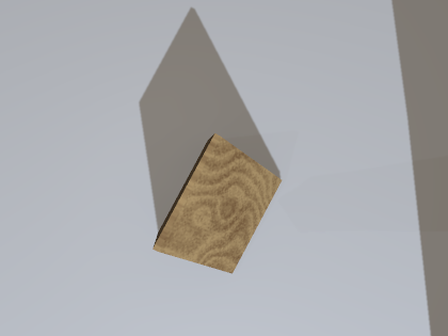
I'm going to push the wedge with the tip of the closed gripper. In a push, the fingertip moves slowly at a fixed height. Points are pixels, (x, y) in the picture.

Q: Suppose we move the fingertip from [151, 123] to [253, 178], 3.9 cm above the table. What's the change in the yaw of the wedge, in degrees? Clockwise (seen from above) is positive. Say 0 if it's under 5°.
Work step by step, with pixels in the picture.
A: In the picture, it goes mostly right.
The center of mass is at [211, 202]. Projected to the push's height, it's at [215, 207].
The push's line passes above the center of mass.
Pushing right, above the center of mass, turns it clockwise.
Answer: 52
